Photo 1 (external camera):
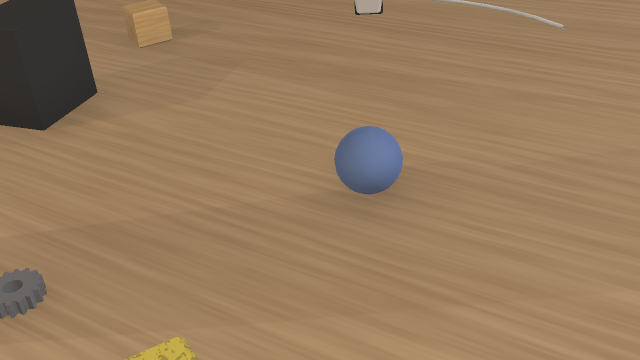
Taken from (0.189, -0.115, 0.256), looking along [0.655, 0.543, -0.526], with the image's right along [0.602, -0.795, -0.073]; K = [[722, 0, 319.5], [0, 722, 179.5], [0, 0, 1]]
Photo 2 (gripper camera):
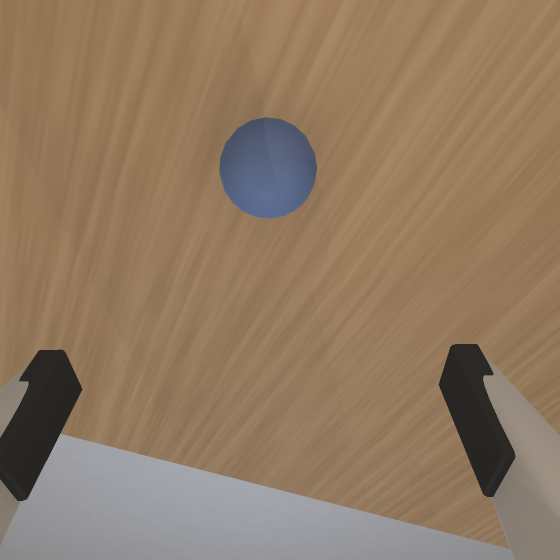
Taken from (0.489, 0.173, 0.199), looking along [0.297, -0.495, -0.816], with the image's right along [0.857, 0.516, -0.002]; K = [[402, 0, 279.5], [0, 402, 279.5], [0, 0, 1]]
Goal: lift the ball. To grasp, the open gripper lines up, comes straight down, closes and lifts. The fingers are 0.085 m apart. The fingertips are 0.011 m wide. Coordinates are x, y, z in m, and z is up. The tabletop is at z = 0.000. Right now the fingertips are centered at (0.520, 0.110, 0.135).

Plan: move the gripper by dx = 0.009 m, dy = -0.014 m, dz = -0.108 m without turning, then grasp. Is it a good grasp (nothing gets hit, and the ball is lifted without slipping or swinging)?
No.

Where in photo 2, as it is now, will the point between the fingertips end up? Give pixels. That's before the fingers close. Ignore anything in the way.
(270, 219)

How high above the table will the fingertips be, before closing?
0.026 m

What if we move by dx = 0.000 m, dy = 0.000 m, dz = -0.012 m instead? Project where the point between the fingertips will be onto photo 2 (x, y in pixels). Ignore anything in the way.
(259, 332)

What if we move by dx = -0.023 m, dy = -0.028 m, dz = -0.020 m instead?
(144, 344)

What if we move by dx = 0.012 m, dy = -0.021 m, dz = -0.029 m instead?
(261, 353)

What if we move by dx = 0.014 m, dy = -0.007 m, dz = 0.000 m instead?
(293, 404)

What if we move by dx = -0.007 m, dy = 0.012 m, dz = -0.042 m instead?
(265, 228)

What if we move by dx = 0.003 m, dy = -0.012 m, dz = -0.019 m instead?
(247, 346)
